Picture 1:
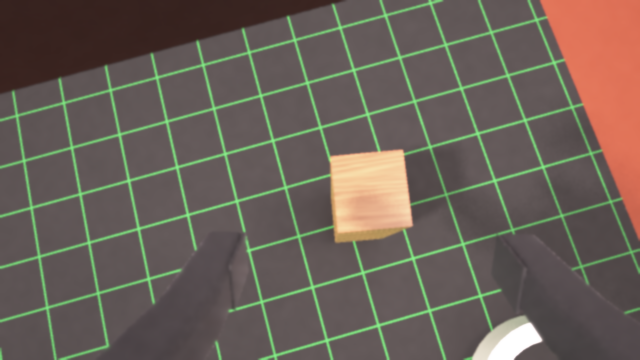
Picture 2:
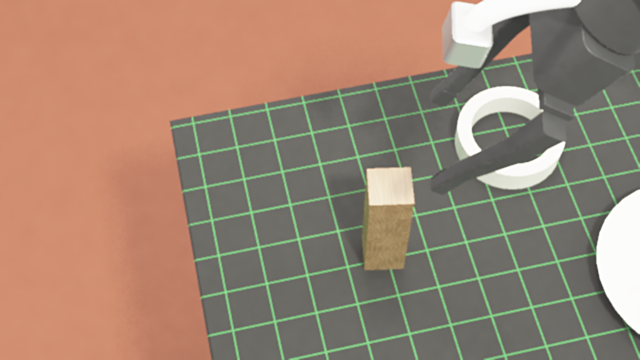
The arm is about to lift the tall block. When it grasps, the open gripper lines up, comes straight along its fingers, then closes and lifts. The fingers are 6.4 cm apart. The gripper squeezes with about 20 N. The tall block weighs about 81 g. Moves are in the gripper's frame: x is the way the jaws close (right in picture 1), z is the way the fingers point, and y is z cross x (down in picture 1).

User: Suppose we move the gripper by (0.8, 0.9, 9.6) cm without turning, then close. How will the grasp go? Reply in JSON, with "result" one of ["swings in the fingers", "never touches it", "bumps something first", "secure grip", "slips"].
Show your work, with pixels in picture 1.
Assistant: Open fingertips: (302, 169) and (437, 169)
Their height above the table: 10.8 cm
Way in: clear.
The fingers overlap it by 1.4 cm from their tips.
Width at the pads: 3.4 cm
Once gripped, the pads press on it head-on.
Weight: about 81 g
Center of mass: (361, 206)
The pads can hold that.
Answer: {"result": "secure grip"}

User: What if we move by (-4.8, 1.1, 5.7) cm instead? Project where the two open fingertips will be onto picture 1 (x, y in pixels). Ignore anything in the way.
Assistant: (154, 204) and (315, 205)

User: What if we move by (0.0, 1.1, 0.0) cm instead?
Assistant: (249, 288) and (487, 291)
